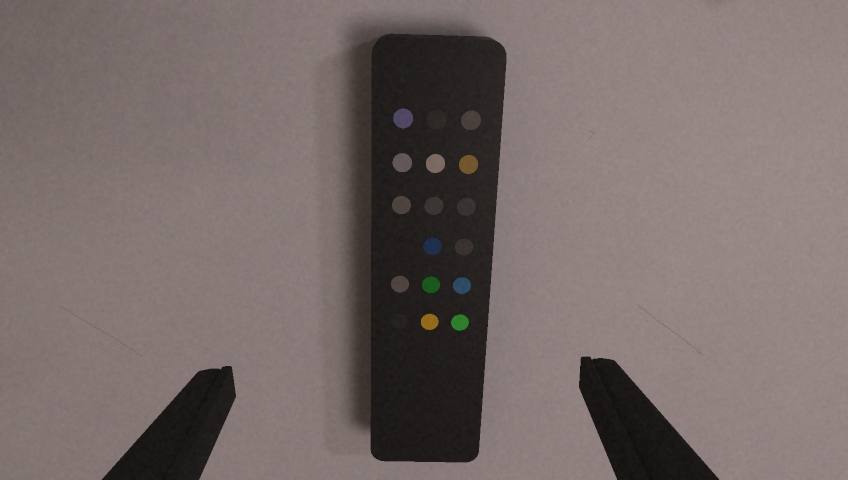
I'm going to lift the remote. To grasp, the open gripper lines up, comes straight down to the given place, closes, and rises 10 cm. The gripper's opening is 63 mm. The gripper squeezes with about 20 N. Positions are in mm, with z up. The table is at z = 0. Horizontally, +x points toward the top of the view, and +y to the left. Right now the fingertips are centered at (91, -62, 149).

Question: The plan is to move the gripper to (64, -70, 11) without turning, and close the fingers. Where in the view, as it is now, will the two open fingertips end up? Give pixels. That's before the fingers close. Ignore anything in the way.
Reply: (351, 246) and (512, 241)

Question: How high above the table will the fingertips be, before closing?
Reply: 11 mm

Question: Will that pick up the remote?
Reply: Yes.

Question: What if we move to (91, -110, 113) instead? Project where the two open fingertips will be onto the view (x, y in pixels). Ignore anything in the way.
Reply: (478, 292) and (747, 285)

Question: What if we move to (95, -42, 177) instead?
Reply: (38, 465) and (486, 453)

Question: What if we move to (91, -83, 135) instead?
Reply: (358, 338) and (669, 329)

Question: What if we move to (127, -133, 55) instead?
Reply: (541, 100) and (753, 94)

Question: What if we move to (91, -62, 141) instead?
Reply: (245, 357) and (569, 349)

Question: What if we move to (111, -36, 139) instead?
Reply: (97, 258) and (436, 249)

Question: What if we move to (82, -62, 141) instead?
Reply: (249, 395) and (566, 387)
